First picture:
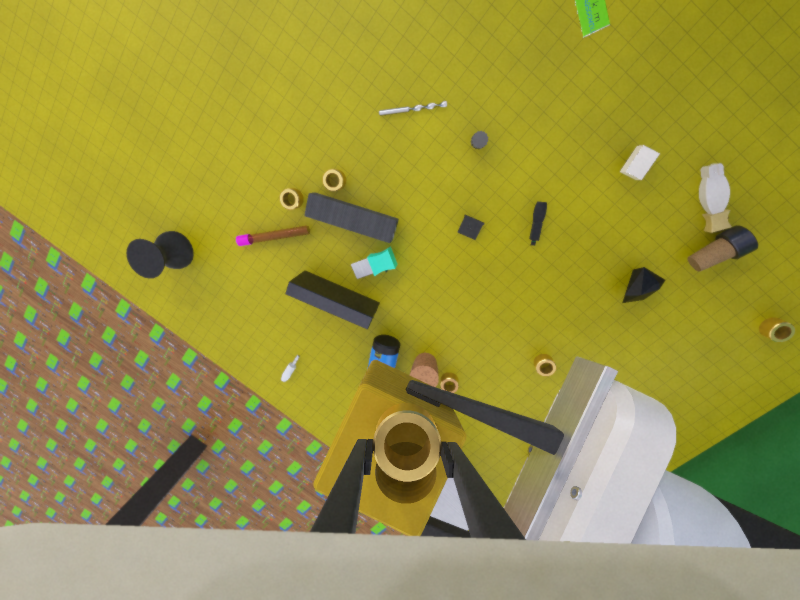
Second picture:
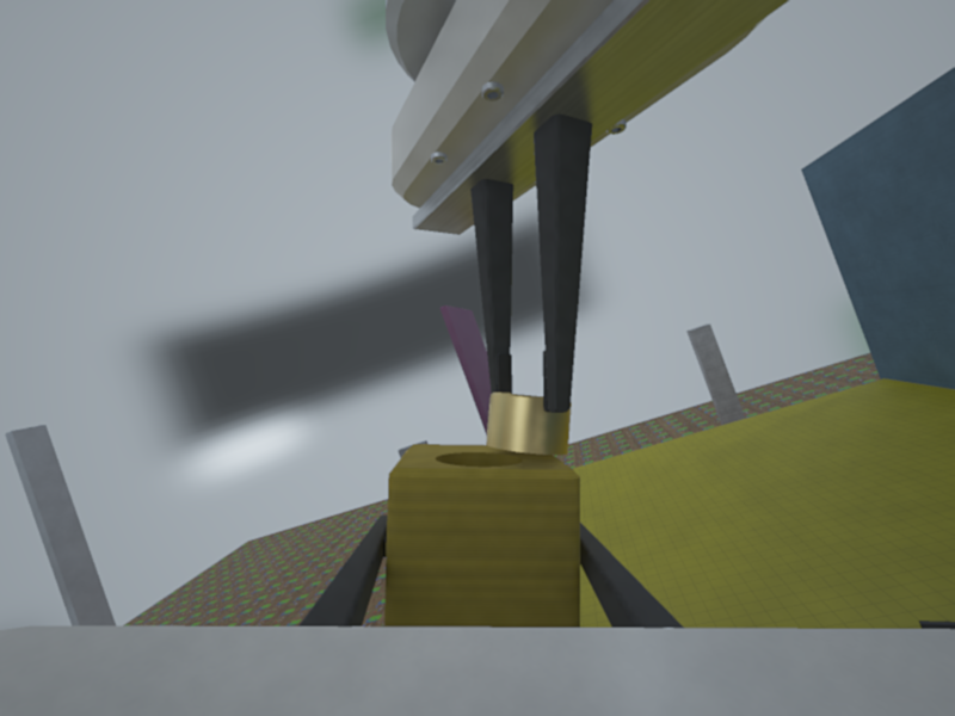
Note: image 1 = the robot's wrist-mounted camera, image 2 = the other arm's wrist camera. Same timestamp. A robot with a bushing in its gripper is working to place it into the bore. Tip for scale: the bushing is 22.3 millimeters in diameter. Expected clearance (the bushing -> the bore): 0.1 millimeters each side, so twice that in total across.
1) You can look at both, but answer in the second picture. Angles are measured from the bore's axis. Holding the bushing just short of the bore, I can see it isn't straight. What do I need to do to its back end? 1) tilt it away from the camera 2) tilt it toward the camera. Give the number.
2
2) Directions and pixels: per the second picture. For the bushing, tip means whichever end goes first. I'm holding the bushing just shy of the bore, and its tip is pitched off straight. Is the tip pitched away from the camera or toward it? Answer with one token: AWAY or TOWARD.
TOWARD
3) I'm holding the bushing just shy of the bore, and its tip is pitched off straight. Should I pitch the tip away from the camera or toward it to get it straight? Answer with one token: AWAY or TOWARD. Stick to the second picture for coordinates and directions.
AWAY
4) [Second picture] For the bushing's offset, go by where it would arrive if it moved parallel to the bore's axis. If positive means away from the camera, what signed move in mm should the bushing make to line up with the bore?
-7.5 mm
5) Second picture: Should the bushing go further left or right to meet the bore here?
left
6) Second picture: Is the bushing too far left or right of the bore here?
right
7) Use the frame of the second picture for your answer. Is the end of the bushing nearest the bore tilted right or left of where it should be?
left
